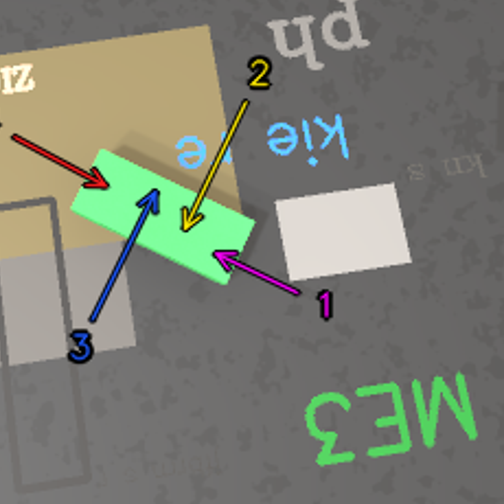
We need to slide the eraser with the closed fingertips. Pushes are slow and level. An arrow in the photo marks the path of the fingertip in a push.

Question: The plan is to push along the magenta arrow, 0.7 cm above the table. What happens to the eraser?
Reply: It slides along with almost no turn.
